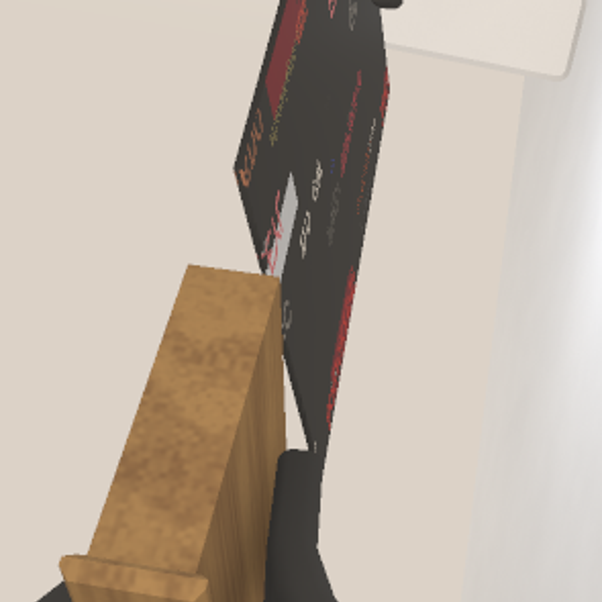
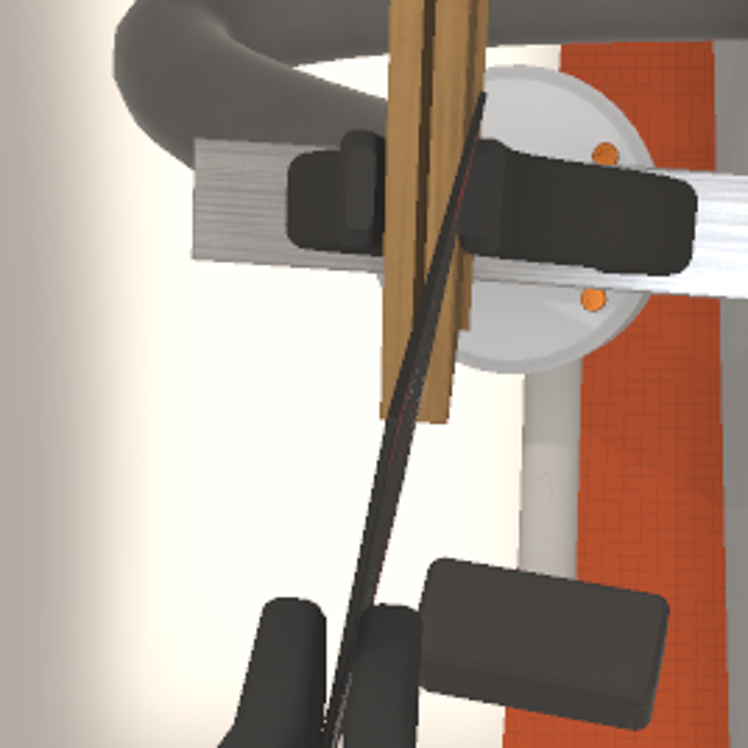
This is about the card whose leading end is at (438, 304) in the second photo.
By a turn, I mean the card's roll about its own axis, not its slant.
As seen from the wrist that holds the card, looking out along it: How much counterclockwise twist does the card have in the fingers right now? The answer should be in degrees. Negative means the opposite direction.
-9

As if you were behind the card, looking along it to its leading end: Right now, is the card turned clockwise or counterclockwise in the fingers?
clockwise

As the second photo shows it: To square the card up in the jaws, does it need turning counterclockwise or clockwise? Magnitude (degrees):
9° counterclockwise

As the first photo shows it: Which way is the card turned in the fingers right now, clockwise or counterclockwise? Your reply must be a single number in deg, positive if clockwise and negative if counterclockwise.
-9
